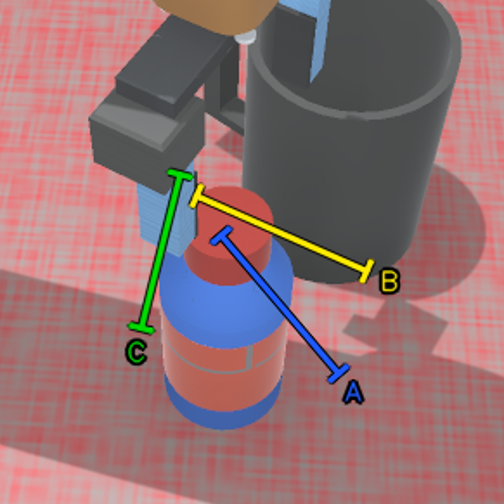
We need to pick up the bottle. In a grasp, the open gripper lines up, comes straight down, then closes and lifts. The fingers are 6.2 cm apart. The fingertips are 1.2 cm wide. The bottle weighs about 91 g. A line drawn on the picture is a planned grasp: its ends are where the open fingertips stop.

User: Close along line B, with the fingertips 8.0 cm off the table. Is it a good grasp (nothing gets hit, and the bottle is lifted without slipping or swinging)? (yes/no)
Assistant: no
